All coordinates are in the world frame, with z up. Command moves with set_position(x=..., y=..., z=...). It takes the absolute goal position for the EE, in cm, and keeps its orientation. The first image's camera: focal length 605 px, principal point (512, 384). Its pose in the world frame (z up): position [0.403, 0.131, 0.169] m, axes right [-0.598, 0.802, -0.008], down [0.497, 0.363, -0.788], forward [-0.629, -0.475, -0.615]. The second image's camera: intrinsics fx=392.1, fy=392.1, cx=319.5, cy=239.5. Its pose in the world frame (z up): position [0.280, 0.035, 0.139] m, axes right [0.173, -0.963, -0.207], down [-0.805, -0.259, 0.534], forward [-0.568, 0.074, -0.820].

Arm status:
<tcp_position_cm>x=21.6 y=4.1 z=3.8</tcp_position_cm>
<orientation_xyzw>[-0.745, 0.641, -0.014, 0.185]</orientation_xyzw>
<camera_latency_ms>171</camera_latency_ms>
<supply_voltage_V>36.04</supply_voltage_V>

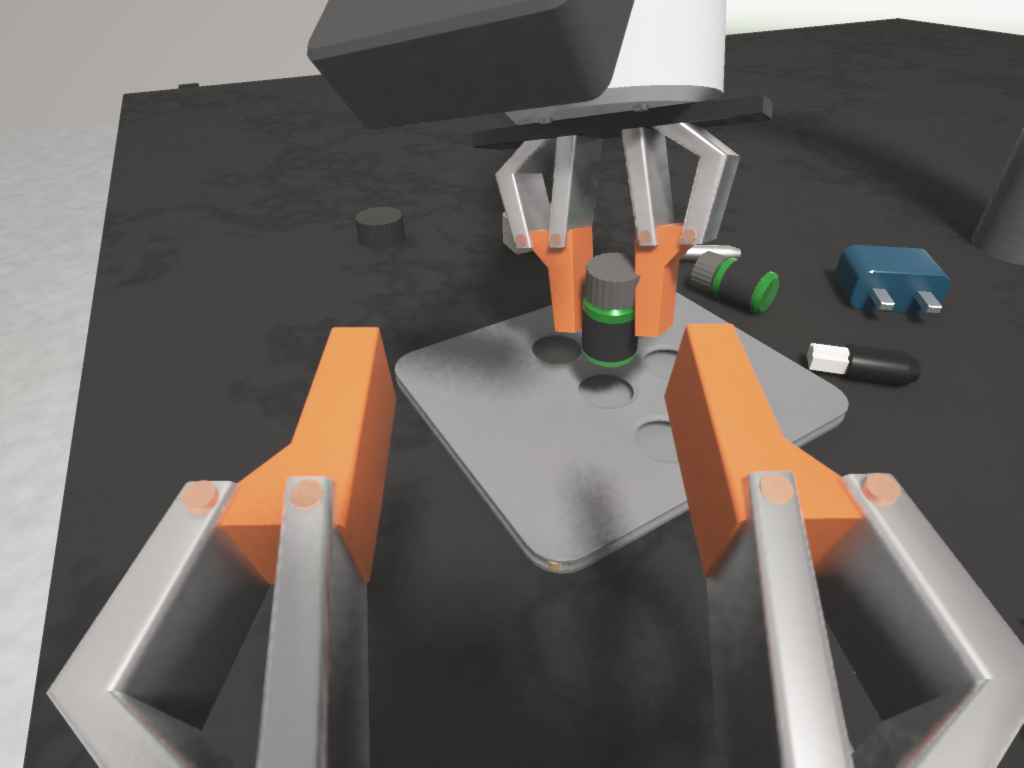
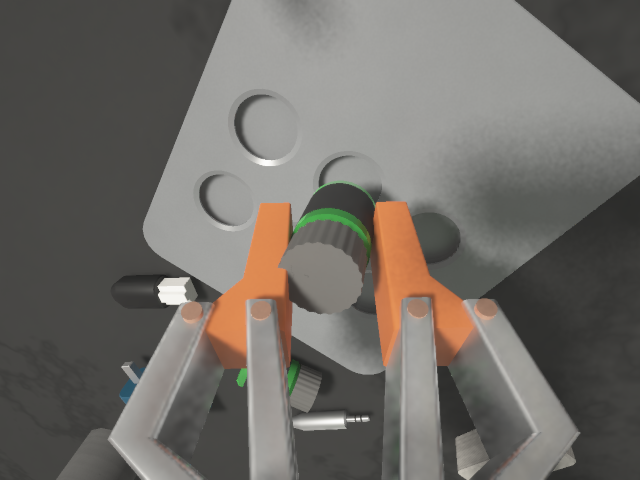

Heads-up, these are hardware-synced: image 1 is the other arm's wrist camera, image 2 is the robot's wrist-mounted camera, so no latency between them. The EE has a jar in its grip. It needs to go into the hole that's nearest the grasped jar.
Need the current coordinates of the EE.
x=21.6 y=4.1 z=3.8
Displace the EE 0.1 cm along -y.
set_position(x=21.6, y=4.0, z=3.8)
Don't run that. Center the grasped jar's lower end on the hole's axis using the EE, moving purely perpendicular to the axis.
set_position(x=21.6, y=4.2, z=3.8)
